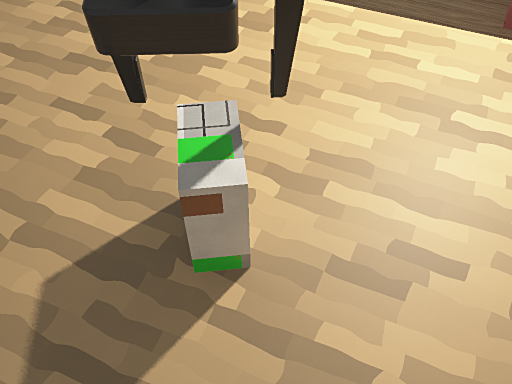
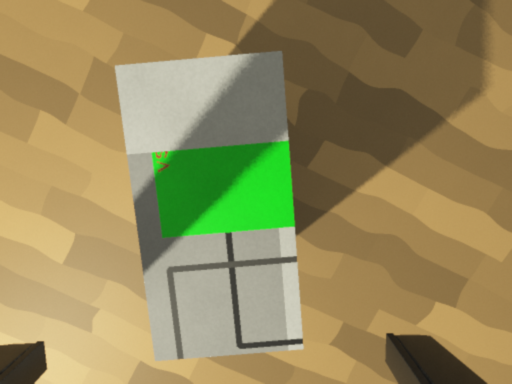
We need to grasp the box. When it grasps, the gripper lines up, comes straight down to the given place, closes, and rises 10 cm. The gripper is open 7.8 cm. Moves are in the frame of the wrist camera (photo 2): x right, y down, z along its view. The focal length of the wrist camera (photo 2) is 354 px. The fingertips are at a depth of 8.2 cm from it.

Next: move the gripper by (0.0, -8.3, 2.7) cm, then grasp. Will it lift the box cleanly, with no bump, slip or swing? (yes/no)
no
